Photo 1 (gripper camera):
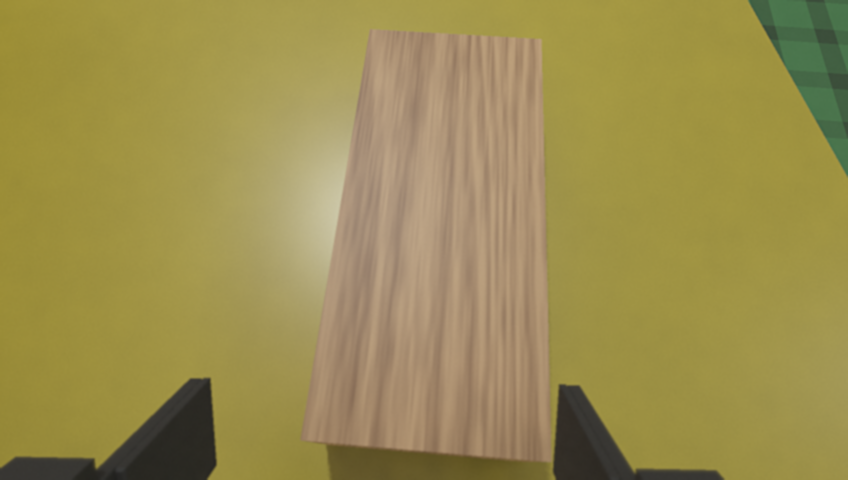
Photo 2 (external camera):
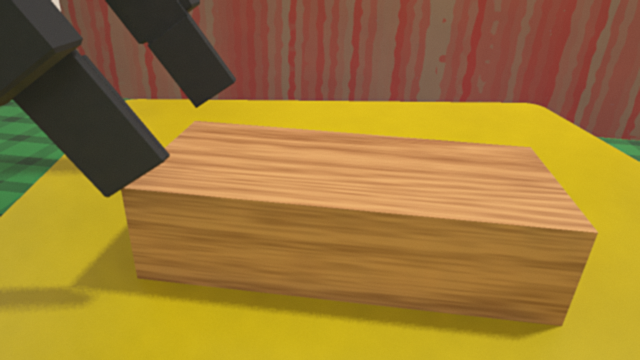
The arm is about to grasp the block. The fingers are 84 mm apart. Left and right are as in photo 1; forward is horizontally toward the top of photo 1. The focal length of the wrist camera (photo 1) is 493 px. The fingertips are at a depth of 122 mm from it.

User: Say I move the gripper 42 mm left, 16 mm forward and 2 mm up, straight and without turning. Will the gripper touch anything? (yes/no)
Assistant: yes

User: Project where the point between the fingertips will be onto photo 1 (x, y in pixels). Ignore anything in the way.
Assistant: [221, 356]

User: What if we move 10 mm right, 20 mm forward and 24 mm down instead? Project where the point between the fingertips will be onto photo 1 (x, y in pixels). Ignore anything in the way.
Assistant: [425, 361]
